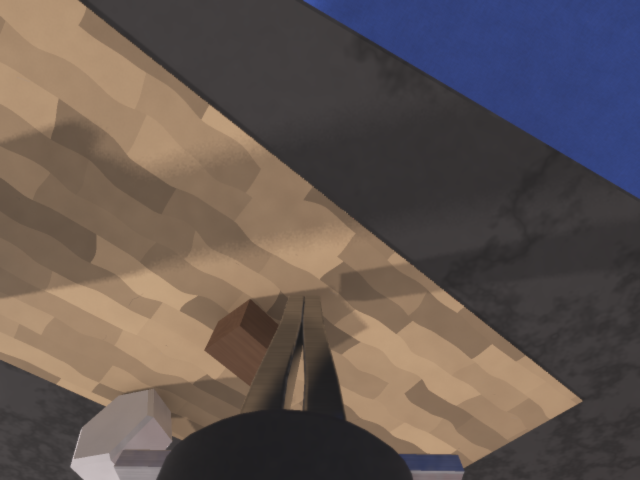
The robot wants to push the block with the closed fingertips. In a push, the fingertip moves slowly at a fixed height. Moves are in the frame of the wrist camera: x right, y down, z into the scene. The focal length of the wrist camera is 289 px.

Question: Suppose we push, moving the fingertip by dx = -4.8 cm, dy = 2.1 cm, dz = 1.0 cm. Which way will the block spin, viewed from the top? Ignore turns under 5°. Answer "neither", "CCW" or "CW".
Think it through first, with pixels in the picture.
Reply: The push goes from (304, 309) to (233, 337).
In the picture, it goes mostly left.
The center of mass is at (251, 343).
The push's line passes above the center of mass.
Pushing left, above the center of mass, turns it counterclockwise.
Answer: CCW

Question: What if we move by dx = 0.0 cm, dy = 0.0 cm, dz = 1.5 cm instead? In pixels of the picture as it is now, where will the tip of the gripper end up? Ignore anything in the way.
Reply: (305, 304)

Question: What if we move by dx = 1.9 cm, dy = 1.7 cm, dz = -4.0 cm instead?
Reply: (339, 364)
